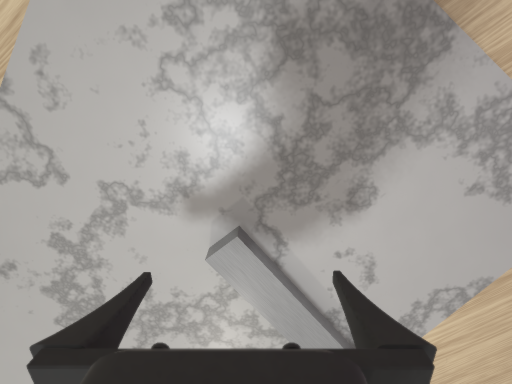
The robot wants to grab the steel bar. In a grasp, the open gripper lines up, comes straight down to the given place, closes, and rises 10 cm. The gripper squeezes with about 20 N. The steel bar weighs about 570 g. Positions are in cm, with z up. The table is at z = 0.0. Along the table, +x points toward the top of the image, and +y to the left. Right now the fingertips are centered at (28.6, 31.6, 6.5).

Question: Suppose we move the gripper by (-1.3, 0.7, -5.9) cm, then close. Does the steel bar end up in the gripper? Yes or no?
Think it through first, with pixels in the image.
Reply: Open fingertips: (177, 237) and (297, 236)
Their height above the table: 0.7 cm
Way in: clear.
The fingers overlap it by 0.9 cm from their tips.
They meet a corner or a slope.
That's too steep for friction to hold.
Answer: No

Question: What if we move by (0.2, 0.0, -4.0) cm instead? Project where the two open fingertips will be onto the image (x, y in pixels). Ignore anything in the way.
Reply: (178, 231) and (315, 230)

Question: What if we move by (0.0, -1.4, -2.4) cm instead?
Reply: (194, 249) and (347, 247)

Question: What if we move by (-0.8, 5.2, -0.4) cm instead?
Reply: (51, 284) and (219, 283)
